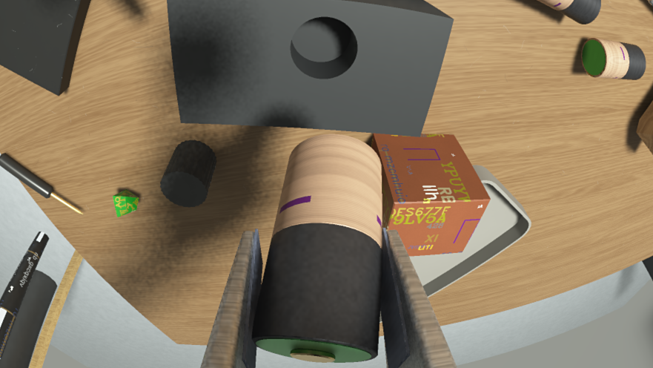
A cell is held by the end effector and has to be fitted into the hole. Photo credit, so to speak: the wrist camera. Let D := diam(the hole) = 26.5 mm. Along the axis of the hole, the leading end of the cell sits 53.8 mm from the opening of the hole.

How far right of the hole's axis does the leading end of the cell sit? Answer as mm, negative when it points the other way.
-2.8
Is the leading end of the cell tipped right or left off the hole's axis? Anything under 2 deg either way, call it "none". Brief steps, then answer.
Leading end at (334, 167)
50 mm back along its center line: (313, 352)
If it were straight, that would be at (354, 344)
The difference has a component of 44.2 px left
At about 5.21 px/mm, that's 44.2 / 5.21 = 8.5 mm
Its tail end leans asin(8.5 / 50) = 10° that way, so its leading end points right
So: right
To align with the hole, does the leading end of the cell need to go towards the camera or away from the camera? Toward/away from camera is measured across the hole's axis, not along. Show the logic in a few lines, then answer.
Leading end at (334, 167), hole at (324, 48)
Gap along the axis ≈ 53.8 mm
Pushed straight in, it lands at (323, 84)
Its miss has a component of 34.5 px away from the camera
Scale that way ≈ 2.27 px/mm
Offset = 34.5 / 2.27 = 15.2 mm
So: towards
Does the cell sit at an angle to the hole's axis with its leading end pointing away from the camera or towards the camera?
towards
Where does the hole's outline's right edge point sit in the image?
(357, 44)
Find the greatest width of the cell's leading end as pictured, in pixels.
93
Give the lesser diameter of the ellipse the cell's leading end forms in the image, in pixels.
62
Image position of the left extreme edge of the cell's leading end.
(289, 168)
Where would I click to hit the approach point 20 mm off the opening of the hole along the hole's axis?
(328, 68)
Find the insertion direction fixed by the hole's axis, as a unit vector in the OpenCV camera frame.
[0.00, -0.66, 0.75]
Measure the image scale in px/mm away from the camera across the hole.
2.4
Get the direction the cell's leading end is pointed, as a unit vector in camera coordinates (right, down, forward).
[0.14, -0.76, 0.64]
